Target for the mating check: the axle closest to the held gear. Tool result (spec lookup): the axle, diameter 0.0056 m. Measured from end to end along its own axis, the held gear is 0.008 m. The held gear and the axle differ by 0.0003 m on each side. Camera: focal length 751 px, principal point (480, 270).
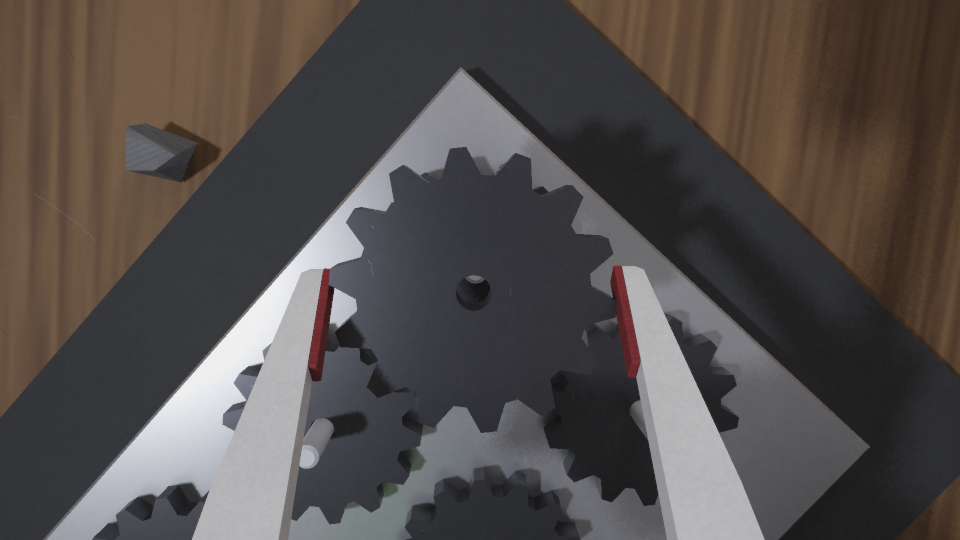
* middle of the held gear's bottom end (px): (473, 286)
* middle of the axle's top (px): (475, 271)
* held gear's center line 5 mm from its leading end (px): (473, 290)
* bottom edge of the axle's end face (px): (475, 280)
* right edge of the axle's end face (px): (484, 271)
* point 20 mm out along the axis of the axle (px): (477, 283)
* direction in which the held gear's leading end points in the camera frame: [-0.02, -0.12, 0.99]

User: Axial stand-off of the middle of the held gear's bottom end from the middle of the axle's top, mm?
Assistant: Unclear when looking along the axis: about 26 to 43 mm. A look from the side would help.
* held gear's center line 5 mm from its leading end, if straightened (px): (473, 290)
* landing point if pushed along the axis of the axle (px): (472, 268)

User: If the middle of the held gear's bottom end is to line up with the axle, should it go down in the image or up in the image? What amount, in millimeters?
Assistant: down, 1 mm

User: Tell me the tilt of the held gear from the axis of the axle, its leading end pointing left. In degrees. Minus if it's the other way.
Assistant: 0

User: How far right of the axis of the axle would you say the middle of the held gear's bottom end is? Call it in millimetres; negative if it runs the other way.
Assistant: -1

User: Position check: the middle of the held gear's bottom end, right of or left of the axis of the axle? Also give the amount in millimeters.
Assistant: left, 1 mm

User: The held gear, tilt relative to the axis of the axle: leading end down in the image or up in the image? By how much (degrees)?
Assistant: 0°
